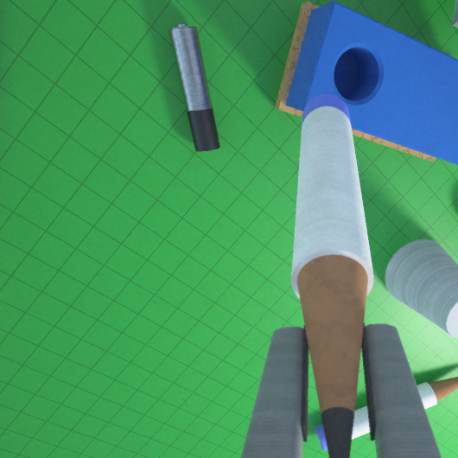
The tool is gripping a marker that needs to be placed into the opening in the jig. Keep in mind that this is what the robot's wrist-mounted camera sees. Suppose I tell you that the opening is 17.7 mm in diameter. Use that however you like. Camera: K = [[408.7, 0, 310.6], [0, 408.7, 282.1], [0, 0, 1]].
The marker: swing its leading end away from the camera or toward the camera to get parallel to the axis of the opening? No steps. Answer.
toward
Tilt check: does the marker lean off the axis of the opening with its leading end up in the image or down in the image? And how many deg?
up, 18°
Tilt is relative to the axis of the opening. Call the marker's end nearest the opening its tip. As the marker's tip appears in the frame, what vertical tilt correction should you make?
Tip tilted down
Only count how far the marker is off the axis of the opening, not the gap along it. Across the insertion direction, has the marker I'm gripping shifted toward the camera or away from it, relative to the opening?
It has shifted toward the camera.
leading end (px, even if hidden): [325, 117]
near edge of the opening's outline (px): [335, 71]
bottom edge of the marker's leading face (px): [322, 137]
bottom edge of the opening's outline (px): [353, 101]
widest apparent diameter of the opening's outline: 55 px
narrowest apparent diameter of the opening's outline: 45 px
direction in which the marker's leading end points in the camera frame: [0.01, -0.68, 0.73]
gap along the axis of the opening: 12.1 mm
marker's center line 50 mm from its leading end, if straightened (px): [391, 138]
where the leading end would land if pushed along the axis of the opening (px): [315, 114]
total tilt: 23°
